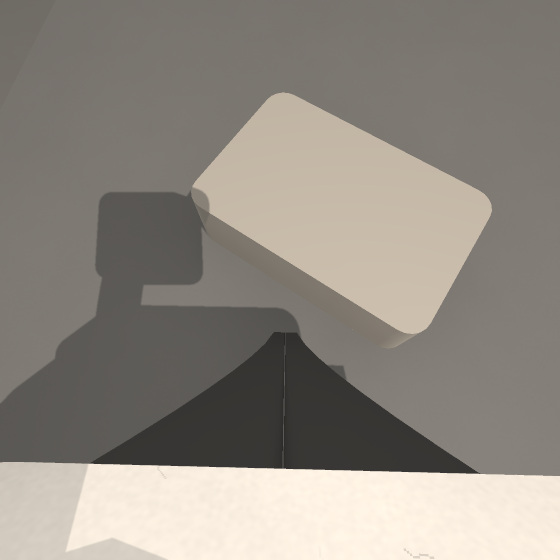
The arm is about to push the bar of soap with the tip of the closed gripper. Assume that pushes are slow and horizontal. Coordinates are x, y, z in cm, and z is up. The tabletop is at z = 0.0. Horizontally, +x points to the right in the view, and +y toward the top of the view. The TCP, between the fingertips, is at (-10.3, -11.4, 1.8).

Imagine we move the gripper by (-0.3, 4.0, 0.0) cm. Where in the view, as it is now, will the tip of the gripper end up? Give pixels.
(276, 221)

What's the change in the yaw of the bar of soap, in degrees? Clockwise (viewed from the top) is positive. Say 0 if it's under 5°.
18
